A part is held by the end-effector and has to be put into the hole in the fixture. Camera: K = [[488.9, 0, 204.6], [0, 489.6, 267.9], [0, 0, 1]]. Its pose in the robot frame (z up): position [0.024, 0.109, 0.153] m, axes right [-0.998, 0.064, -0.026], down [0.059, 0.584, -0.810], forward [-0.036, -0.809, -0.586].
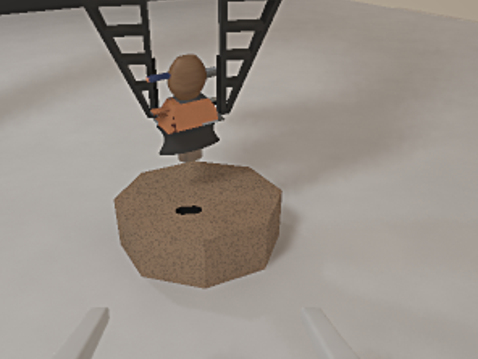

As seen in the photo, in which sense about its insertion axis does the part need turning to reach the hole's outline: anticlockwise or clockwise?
clockwise
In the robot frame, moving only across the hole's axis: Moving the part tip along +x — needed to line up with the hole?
yes
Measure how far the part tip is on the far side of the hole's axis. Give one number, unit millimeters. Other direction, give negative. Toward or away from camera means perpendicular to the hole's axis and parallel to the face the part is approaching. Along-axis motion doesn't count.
+21
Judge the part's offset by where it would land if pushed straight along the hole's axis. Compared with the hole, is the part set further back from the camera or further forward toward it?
Further back
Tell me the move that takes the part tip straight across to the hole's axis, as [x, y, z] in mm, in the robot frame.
[2.6, 20.6, 0.0]
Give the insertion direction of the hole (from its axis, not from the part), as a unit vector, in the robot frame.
[0.00, 0.00, -1.00]
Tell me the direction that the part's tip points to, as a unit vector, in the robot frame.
[0.00, -0.09, -1.00]
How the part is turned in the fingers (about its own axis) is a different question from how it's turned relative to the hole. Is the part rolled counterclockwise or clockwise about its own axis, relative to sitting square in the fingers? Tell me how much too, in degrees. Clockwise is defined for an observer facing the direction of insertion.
Unclear from this view: somewhere between 16 degrees counterclockwise and 46 degrees counterclockwise. A closer look or another angle would help.
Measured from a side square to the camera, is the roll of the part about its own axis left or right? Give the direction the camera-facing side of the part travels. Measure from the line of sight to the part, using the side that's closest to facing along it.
right
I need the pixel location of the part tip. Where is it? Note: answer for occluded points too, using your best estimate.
[190, 157]
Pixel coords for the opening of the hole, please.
[188, 210]
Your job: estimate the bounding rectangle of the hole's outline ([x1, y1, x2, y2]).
[175, 205, 202, 214]
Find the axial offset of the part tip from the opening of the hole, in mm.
20
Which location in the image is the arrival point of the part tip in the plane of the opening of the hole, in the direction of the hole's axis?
[191, 191]
